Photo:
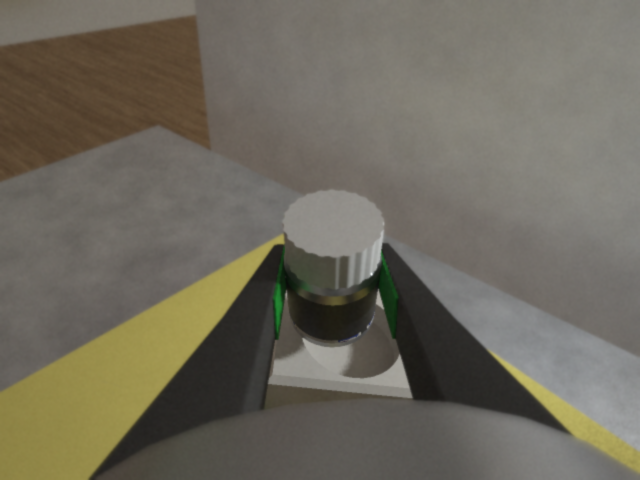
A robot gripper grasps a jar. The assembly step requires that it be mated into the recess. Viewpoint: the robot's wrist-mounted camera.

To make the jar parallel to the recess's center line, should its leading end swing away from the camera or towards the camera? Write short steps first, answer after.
If it were straight, the jar would be seen about 41° from end-on
It's seen about 35° from end-on
Its rear end leans 41 - 35 = 6° towards the camera, so its leading end points away from the camera
Final answer: towards
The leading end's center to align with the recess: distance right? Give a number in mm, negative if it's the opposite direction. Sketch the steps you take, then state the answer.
Leading end at (331, 313), recess at (351, 332)
Gap along the axis ≈ 8.6 mm
Pushed straight in, it lands at (327, 329)
Its miss has a component of 24.1 px left
Scale that way ≈ 2.91 px/mm
Offset = 24.1 / 2.91 = 8.3 mm
Final answer: +8.3
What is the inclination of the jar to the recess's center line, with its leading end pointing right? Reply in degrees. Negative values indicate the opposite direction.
+8
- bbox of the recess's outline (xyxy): [301, 294, 401, 378]
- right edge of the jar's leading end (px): (366, 321)
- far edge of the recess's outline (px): (360, 297)
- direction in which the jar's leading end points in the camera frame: [0.01, 0.72, 0.70]
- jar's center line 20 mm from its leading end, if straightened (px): (342, 270)
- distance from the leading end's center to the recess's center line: 8.5 mm
